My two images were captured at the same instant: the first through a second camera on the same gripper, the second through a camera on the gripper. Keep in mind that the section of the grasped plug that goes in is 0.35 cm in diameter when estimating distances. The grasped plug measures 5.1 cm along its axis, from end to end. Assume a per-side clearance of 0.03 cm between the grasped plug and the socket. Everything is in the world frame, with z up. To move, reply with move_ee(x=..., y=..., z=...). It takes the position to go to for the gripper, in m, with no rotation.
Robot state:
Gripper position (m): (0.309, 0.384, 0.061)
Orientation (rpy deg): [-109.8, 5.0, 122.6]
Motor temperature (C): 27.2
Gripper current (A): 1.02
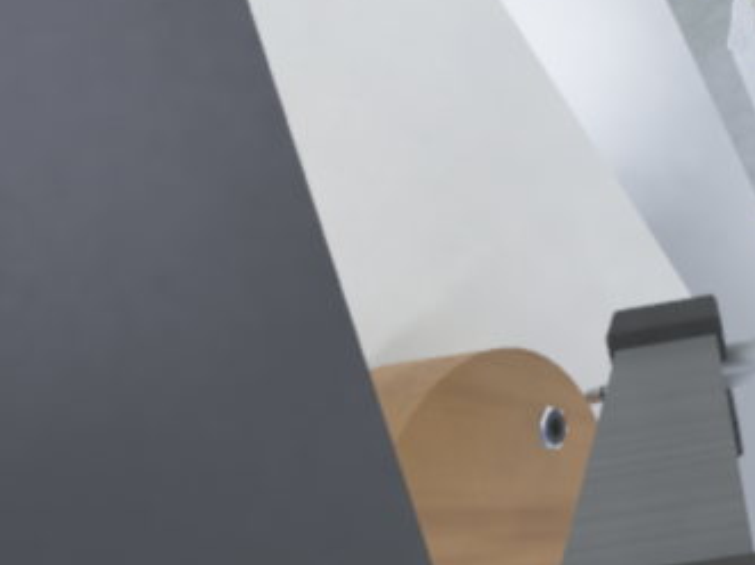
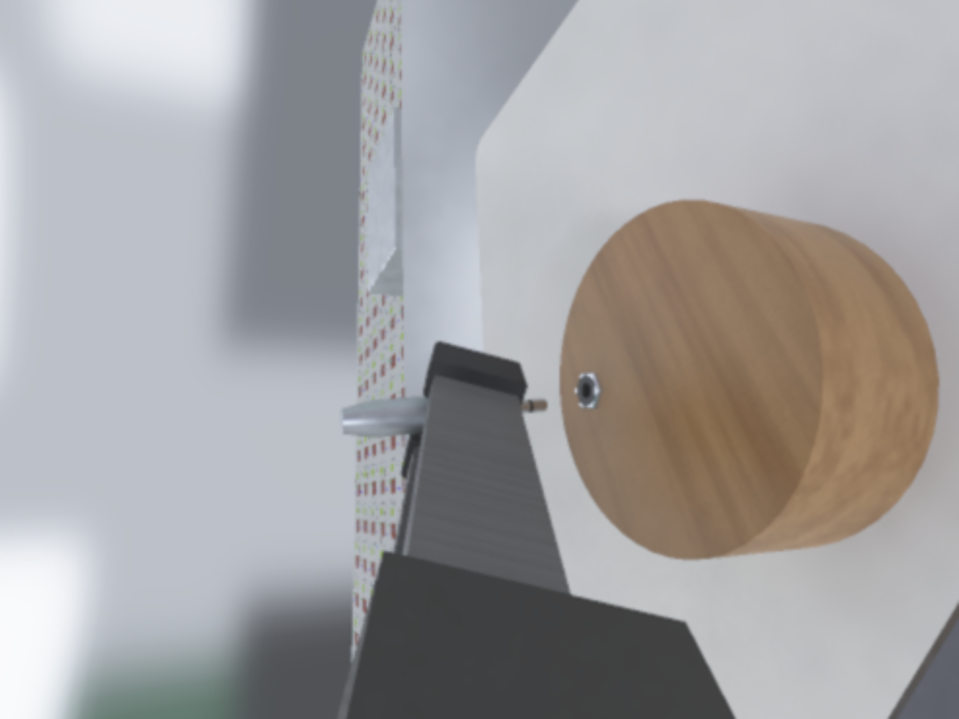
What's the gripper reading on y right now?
0.384
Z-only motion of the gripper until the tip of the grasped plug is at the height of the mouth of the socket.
move_ee(x=0.309, y=0.384, z=0.052)
